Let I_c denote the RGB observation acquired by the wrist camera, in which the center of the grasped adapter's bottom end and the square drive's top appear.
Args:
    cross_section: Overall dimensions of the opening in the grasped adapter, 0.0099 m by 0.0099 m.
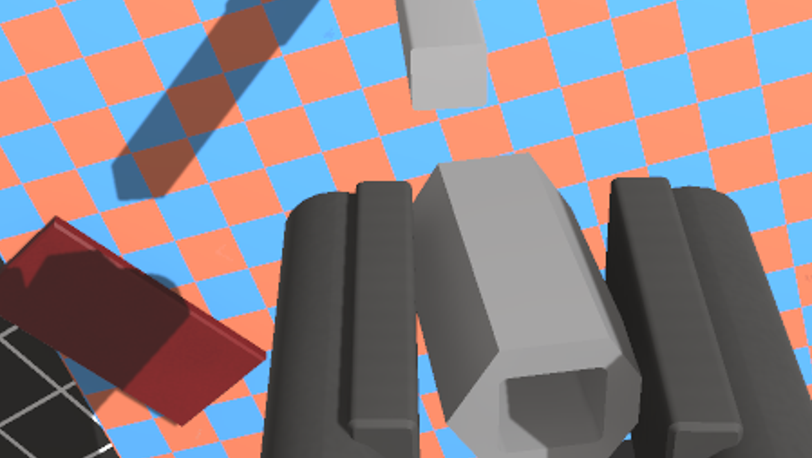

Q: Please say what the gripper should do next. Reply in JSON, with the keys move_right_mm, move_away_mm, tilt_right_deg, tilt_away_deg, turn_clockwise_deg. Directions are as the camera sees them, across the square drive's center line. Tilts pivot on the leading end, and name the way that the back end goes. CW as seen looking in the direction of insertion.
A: {"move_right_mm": -0.4, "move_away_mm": -2.8, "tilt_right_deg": -5, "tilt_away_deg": -1, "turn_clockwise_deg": 0}

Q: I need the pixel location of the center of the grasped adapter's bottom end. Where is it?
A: (482, 217)

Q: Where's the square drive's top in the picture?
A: (449, 77)

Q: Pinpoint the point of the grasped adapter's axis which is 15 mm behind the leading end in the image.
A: (517, 313)

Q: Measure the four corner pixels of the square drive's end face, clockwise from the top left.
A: (410, 48), (487, 43), (487, 106), (412, 111)

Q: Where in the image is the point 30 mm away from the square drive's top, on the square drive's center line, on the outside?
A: (482, 235)

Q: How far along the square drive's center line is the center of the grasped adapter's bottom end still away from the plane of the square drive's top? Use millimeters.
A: 24.0 mm

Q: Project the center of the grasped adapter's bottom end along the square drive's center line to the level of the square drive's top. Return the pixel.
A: (456, 95)
